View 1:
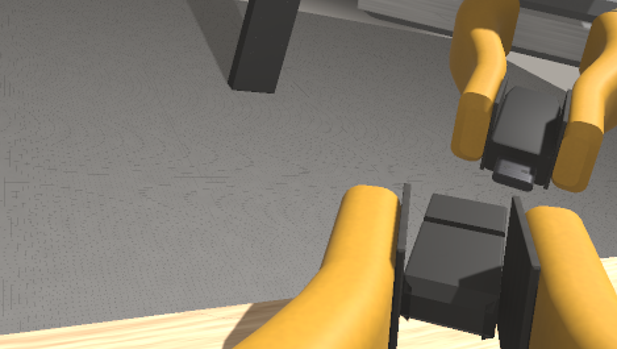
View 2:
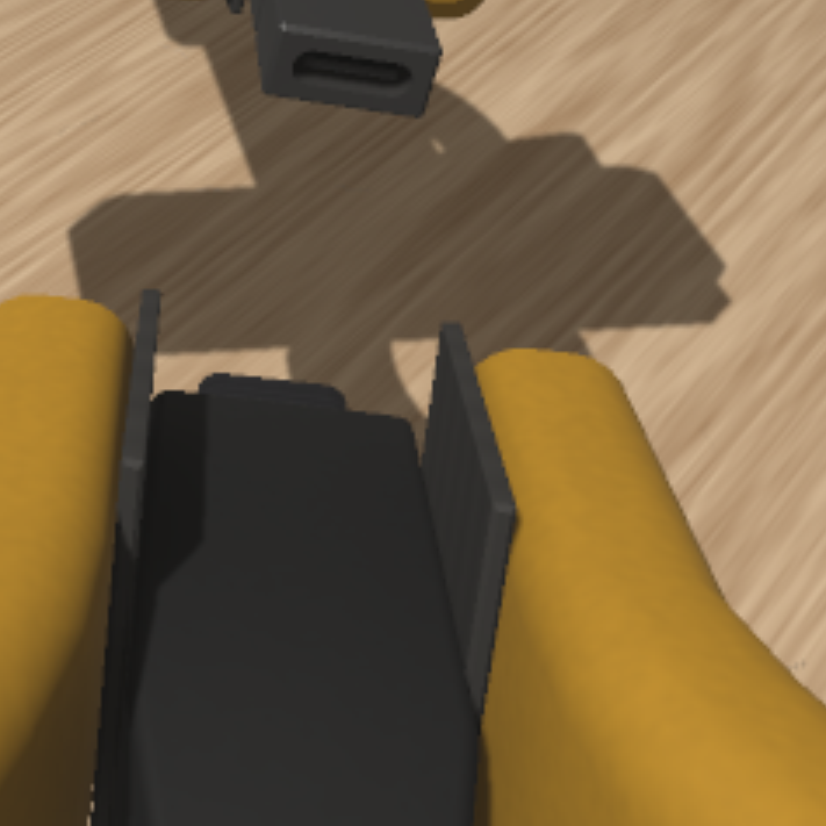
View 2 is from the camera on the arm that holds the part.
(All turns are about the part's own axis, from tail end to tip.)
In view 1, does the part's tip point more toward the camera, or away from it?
Toward
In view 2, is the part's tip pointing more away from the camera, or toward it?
Away
